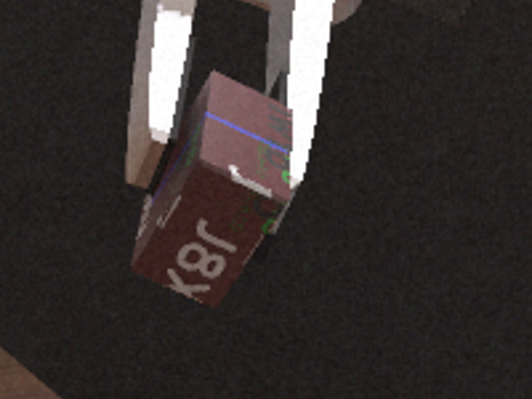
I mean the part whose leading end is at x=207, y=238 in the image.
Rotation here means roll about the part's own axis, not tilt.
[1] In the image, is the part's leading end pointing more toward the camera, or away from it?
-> Toward
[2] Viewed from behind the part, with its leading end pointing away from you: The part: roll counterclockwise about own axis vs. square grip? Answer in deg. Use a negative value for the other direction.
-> 7
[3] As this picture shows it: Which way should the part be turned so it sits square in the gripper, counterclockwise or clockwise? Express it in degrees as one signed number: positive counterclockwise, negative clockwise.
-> 7
